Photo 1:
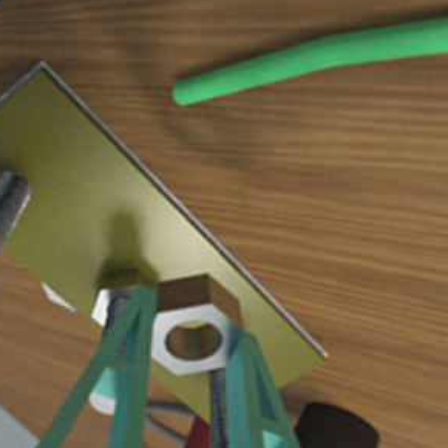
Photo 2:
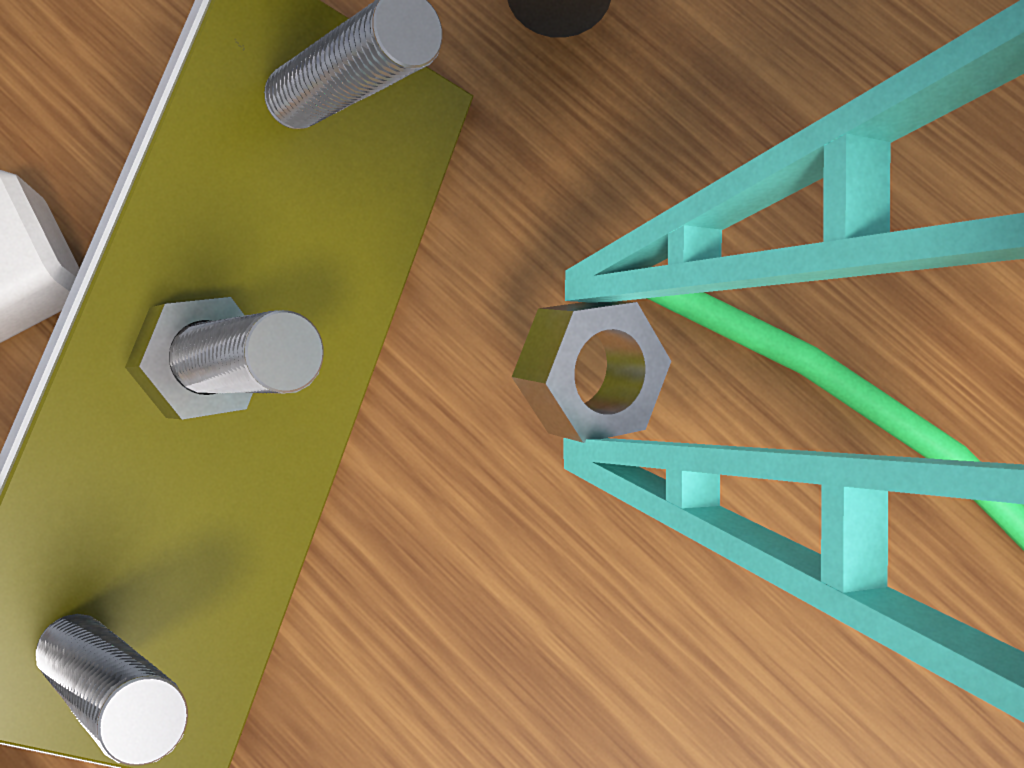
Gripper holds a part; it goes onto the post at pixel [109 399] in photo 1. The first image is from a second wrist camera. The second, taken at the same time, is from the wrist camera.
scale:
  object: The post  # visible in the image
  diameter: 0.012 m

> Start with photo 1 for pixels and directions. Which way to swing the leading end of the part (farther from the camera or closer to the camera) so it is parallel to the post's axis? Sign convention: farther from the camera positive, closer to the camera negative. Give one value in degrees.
5

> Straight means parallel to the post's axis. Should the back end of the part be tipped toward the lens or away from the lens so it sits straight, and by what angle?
Toward the lens, 5°

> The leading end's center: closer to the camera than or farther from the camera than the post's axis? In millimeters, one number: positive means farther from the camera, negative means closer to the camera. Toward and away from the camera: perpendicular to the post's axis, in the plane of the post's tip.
-39.8

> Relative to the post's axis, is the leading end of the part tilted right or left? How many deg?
Left, 5 degrees
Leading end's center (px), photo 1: [190, 307]
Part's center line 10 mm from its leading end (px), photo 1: [193, 340]
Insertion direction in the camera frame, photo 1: [0.00, -0.47, 0.88]
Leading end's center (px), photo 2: [573, 366]
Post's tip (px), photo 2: [285, 351]
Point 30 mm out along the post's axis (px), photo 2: [378, 344]
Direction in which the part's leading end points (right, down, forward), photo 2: [-0.49, -0.10, 0.87]
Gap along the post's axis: 8.0 mm
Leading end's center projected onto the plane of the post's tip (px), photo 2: [544, 366]
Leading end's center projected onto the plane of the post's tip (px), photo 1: [191, 286]

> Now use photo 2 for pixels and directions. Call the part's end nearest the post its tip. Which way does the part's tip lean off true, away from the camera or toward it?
Away

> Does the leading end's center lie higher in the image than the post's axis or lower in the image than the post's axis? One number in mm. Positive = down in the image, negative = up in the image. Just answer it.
4.0

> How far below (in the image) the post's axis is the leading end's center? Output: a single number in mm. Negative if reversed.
4.0
